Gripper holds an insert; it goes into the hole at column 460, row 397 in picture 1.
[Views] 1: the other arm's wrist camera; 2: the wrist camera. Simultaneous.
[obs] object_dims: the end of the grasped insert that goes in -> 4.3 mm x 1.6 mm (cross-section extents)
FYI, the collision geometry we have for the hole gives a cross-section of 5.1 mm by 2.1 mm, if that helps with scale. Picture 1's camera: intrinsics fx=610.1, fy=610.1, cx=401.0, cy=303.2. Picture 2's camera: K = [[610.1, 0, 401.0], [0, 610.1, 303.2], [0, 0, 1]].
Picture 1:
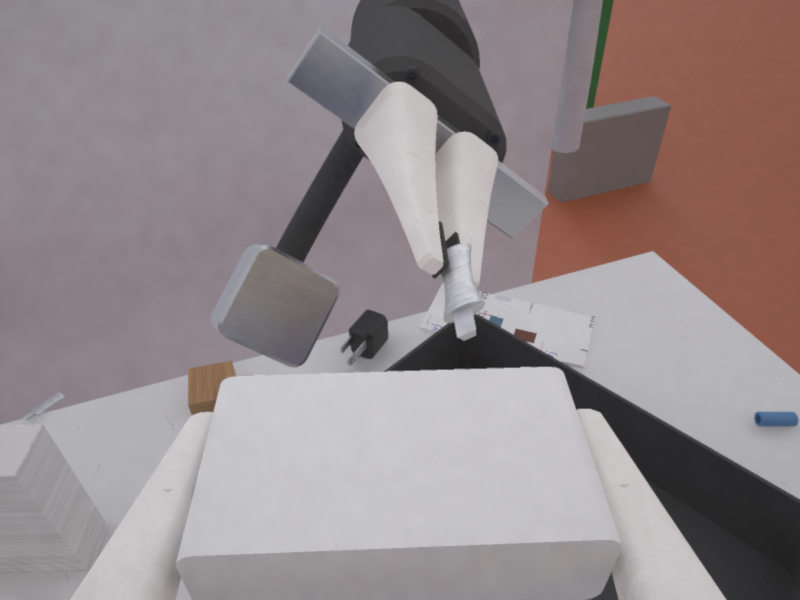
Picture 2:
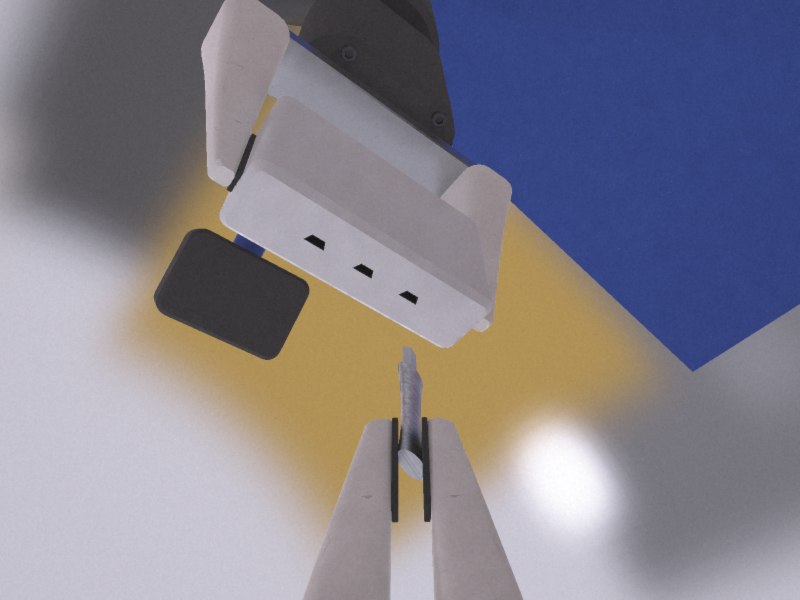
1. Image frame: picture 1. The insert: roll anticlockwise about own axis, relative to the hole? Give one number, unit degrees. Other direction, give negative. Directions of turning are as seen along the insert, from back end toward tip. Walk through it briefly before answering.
Across its tip, its midline runs from (459, 339) to (477, 331)
Matched to the hole, that would run from (458, 336) to (478, 335)
So it's rolled about 30° clockwise
Answer: -30

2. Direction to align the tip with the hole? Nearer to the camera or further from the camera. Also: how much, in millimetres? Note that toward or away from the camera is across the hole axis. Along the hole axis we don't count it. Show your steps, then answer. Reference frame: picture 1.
Picture 1: tip at (468, 335), hole at (460, 397)
Picture 2: tip at (410, 352), hole at (409, 296)
Let g be the gap along the axis, d the offset away from picture 1's camera, and s the offset to the right in picture 1
s ≈ 3.5 mm
In picture 1 it looks 12.0 mm out along the axis: 0.76 g - 0.65 d + 0.01 s = 12.0
In picture 2 it looks -0.2 mm across the axis (right is positive): 0.75 d + 0.66 s = -0.2
Solving: g = 12.9 mm, d = -3.3 mm
Answer: 3.3 mm further

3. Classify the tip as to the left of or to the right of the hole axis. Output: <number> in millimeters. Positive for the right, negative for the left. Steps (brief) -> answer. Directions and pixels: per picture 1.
Tip at (468, 335), hole at (460, 397)
Gap along the axis ≈ 13.0 mm
Pushed straight in, it lands at (476, 382)
Its miss has a component of 18.5 px to the right
Scale that way ≈ 5.27 px/mm
Offset = 18.5 / 5.27 = 3.5 mm
Answer: 3.5

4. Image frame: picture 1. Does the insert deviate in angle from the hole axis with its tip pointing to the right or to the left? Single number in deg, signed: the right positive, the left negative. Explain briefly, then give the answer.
Tip at (468, 335)
20 mm back along its center line: (457, 276)
If it were straight, that would be at (457, 276)
The difference has a component of 0.0 px to the left
At about 4.37 px/mm, that's 0.0 / 4.37 = 0.0 mm
Its back end leans asin(0.0 / 20) = 0° that way
Answer: 0

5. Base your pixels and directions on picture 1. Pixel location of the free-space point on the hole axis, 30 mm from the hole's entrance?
(445, 297)

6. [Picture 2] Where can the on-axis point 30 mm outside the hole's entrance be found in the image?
(411, 396)

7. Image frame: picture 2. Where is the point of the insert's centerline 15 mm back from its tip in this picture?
(410, 405)

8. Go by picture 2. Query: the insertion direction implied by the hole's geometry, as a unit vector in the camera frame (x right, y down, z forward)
[0.00, -0.63, 0.77]

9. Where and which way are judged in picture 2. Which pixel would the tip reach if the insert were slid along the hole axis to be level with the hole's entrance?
(409, 313)
